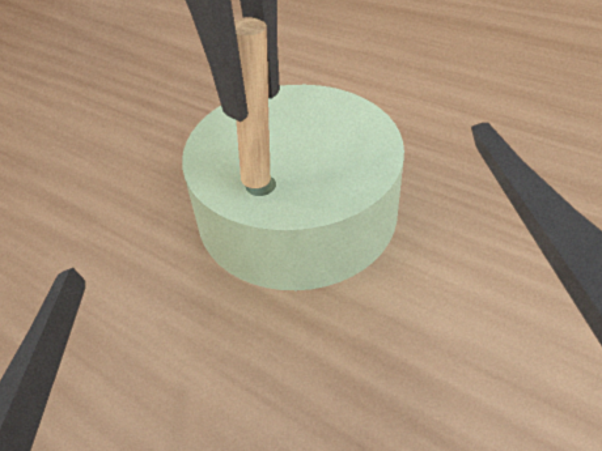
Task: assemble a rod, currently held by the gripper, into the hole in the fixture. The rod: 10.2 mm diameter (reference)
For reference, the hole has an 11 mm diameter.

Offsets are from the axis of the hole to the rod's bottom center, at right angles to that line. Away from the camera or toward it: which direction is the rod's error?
Toward the camera.

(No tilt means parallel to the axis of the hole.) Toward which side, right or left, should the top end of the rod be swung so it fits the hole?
left

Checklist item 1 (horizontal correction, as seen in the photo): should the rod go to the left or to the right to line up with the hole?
Right
